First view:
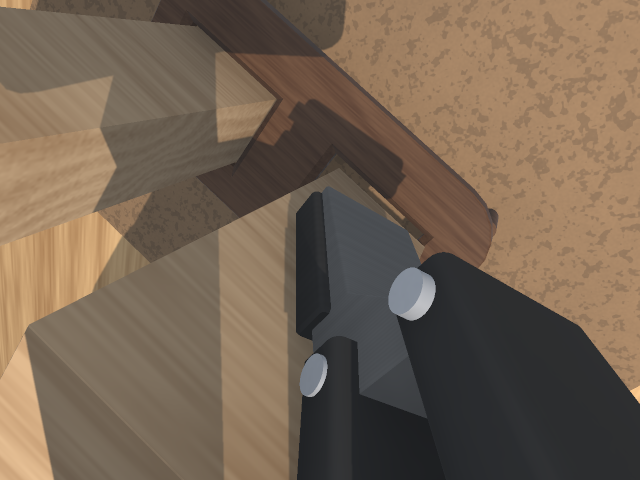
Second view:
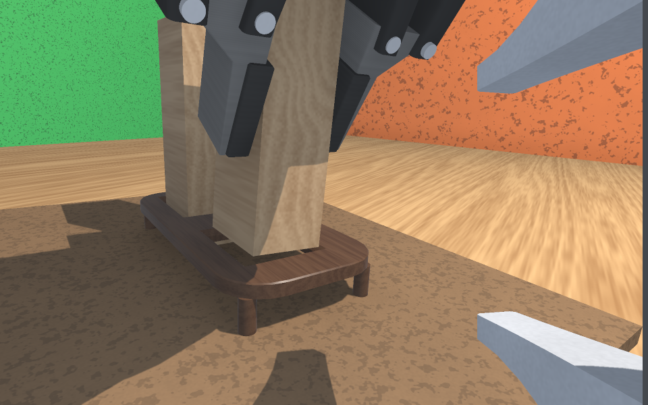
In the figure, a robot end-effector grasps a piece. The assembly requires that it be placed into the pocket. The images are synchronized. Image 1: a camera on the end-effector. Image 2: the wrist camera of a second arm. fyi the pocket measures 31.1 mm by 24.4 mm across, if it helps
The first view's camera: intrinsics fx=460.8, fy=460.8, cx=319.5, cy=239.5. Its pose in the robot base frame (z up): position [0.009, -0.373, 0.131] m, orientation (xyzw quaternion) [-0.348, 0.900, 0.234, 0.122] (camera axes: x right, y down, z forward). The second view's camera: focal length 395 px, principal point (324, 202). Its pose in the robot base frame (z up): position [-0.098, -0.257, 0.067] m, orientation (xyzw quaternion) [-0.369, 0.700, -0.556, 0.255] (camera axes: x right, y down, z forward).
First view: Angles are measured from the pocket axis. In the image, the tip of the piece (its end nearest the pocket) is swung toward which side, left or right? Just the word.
left

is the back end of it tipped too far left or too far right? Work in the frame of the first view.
right

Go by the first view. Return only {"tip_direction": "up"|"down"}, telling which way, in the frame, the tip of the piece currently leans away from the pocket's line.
{"tip_direction": "down"}

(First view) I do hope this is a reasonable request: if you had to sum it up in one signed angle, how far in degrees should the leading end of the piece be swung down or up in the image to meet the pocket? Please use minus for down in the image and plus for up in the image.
+2.9°

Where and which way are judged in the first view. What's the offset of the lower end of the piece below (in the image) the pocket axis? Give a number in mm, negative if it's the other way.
2.0

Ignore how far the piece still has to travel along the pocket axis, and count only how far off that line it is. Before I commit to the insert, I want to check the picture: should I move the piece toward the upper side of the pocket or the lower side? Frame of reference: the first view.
Move it toward the upper side in the picture.

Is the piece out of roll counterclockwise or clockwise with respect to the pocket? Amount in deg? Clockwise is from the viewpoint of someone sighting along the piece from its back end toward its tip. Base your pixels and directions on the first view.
0.0°
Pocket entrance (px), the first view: (348, 227)
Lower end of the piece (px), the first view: (353, 237)
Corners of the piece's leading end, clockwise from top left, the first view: (339, 167), (424, 247), (366, 302), (288, 228)
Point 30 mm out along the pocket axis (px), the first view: (302, 271)
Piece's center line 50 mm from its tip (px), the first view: (270, 323)
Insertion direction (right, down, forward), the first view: [0.38, -0.34, 0.86]
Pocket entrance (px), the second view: (260, 239)
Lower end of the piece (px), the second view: (263, 236)
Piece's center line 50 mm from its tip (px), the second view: (275, 77)
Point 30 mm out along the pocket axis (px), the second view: (261, 148)
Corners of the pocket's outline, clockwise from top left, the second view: (207, 231), (269, 221), (317, 247), (247, 262)
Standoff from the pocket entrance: 1.8 mm
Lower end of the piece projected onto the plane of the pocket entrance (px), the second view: (263, 241)
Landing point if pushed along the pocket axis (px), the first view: (355, 235)

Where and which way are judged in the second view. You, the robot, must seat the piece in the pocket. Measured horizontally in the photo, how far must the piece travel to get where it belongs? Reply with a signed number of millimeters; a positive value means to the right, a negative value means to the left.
-1.1 mm

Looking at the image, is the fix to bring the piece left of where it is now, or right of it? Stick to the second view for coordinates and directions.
The fix is to bring it left.

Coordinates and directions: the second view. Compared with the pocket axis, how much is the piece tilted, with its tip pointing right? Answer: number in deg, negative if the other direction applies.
-3.3

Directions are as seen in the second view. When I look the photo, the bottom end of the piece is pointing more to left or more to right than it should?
left
